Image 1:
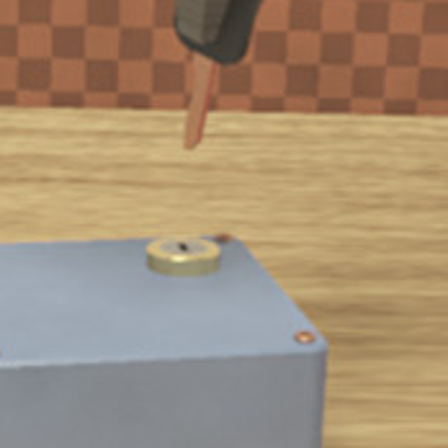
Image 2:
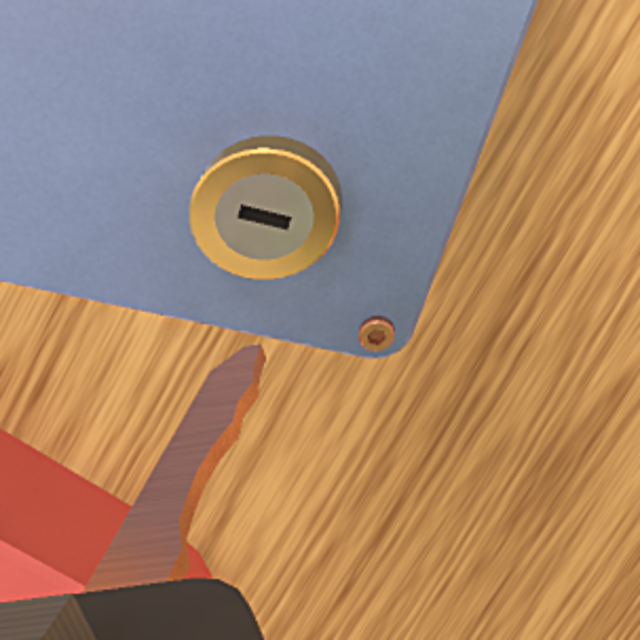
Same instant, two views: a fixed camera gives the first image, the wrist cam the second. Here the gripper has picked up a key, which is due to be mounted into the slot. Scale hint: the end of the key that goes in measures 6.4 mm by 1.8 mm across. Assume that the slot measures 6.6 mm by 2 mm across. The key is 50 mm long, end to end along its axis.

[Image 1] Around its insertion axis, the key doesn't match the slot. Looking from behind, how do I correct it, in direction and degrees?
Clockwise by 32°
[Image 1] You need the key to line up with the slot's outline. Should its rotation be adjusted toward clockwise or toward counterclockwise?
It should be adjusted toward clockwise.
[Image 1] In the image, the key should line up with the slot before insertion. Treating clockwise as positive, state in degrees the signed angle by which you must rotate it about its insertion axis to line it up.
+32°
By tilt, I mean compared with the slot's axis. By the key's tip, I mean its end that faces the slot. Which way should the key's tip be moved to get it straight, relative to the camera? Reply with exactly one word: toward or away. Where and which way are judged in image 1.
toward
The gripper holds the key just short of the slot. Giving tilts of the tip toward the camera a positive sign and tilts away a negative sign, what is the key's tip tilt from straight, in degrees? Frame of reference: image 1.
-7°
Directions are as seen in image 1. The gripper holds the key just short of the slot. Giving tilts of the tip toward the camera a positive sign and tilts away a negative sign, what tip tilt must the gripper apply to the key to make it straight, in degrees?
+7°
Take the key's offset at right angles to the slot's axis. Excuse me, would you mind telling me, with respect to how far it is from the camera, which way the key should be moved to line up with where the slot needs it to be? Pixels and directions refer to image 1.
Nearer the camera
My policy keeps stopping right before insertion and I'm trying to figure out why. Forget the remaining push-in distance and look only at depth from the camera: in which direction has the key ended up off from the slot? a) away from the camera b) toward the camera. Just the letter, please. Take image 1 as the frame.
a
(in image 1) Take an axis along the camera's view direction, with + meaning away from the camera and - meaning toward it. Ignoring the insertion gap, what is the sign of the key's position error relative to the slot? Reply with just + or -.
+
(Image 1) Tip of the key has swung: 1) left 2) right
1
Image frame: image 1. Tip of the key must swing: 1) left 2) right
2
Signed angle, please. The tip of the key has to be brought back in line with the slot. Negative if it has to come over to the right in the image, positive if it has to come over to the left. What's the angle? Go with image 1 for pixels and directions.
-8°
